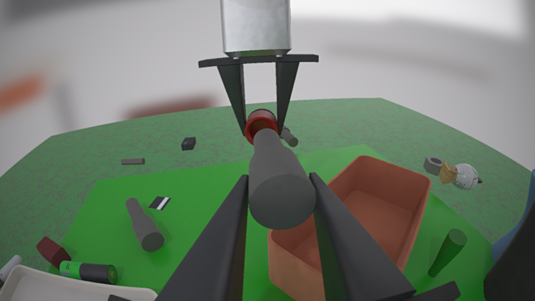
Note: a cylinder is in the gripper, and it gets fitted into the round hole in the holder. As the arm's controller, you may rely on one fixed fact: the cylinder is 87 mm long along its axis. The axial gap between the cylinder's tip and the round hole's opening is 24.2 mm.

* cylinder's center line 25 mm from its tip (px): (269, 152)
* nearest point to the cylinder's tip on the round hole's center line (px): (260, 144)
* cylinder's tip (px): (266, 141)
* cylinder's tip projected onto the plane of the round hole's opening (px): (266, 129)
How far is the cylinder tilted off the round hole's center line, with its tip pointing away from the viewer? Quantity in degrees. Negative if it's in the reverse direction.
9
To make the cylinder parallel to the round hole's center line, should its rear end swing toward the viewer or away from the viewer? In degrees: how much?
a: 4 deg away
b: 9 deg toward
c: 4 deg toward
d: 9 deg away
d
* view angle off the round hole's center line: 23 deg
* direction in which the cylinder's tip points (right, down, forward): [-0.08, -0.33, 0.94]
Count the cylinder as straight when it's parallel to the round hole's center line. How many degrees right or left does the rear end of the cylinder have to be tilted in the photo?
5° left.
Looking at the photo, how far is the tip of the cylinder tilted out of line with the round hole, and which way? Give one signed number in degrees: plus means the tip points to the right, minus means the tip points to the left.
-5°
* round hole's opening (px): (261, 132)
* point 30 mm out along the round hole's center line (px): (259, 148)
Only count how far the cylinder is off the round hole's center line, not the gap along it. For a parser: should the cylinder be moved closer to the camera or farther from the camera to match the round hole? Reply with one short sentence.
It should be moved farther from the camera.
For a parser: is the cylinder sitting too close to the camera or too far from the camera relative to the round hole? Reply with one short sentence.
It is too close to the camera.
